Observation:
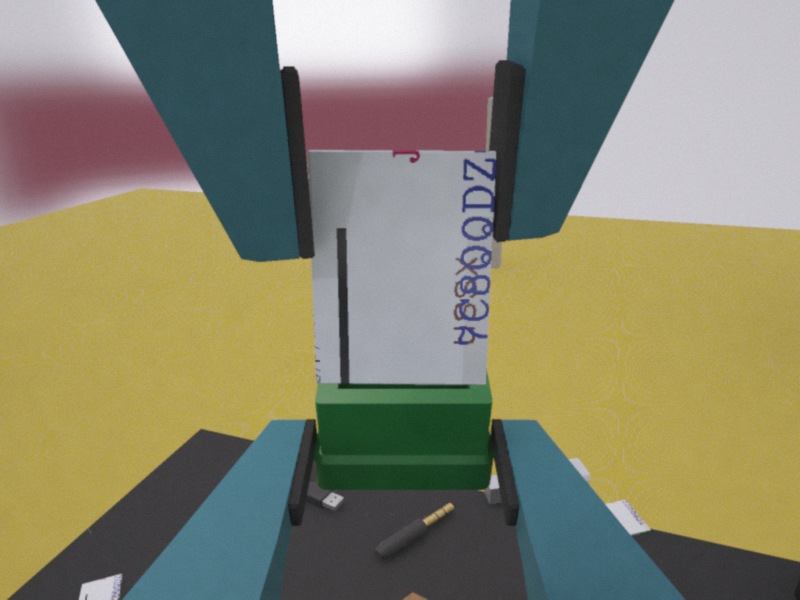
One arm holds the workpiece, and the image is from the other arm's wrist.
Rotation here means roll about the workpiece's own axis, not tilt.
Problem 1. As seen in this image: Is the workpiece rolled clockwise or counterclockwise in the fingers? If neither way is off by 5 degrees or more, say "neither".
clockwise
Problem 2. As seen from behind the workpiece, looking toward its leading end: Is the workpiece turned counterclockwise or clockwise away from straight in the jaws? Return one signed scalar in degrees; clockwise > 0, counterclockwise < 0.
+12
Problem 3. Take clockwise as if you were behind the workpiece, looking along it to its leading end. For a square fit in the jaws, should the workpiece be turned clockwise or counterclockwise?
counterclockwise
